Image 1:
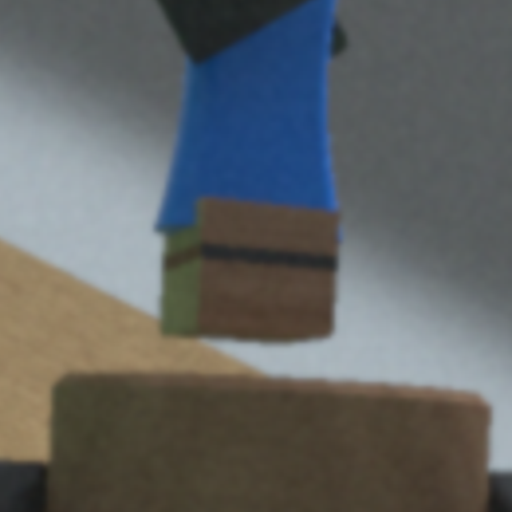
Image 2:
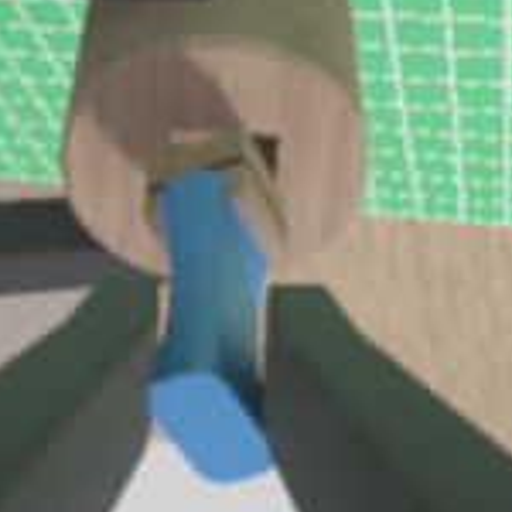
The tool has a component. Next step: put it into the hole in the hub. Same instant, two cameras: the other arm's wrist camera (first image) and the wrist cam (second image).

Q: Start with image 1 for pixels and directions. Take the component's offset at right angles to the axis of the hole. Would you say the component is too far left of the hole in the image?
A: Yes
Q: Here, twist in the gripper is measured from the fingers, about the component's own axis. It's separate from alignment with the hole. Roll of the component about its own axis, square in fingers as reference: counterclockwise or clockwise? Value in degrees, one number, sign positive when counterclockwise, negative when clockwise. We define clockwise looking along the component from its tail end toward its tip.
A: 27
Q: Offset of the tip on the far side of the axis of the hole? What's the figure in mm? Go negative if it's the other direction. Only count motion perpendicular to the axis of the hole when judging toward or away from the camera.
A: 0.1
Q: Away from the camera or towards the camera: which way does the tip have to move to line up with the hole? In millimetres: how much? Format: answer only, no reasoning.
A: 0.1 mm towards
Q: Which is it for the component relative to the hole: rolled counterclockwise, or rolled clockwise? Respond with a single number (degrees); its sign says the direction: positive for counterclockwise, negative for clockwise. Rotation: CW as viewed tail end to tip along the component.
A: 27
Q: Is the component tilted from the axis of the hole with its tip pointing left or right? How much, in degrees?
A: 0°
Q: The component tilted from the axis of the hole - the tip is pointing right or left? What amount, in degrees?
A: 0°
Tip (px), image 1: [243, 337]
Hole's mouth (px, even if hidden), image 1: [276, 386]
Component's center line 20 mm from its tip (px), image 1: [250, 183]
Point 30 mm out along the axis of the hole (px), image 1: [287, 155]
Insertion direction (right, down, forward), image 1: [-0.05, 1.00, 0.03]
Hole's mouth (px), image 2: [221, 177]
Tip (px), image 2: [218, 178]
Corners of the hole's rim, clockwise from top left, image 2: [166, 130], [280, 134], [273, 221], [166, 217]
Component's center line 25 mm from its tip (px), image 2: [215, 276]
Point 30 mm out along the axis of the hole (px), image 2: [218, 292]
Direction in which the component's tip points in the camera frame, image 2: [0.01, -0.70, 0.71]
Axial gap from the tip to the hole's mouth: 6.1 mm
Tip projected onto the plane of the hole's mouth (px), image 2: [219, 157]
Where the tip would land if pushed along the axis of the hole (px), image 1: [241, 384]
